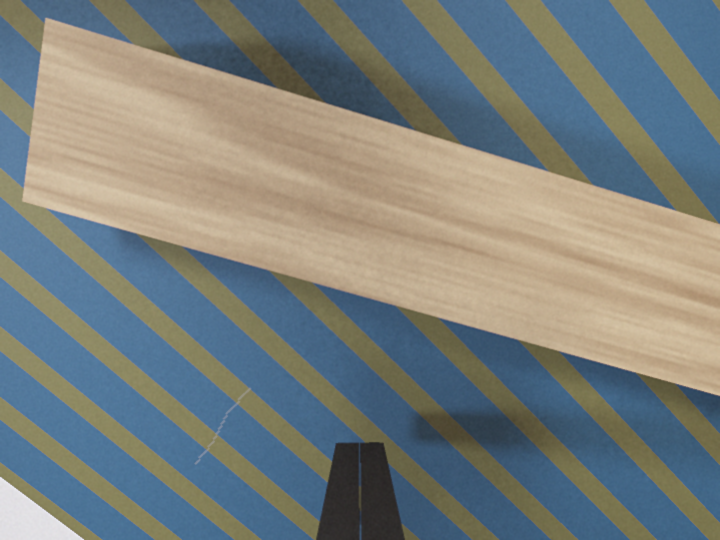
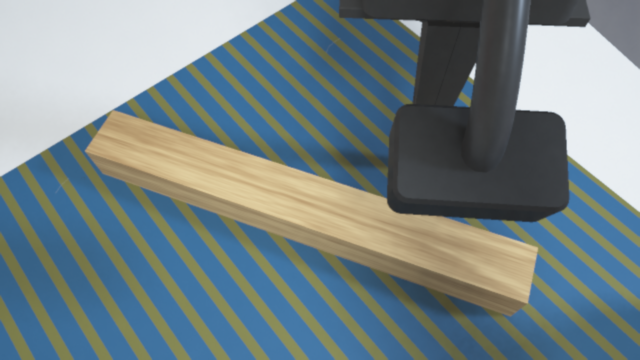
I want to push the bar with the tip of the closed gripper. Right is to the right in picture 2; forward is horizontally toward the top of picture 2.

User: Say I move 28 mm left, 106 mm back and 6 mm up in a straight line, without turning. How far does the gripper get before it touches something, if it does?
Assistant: About 39 mm
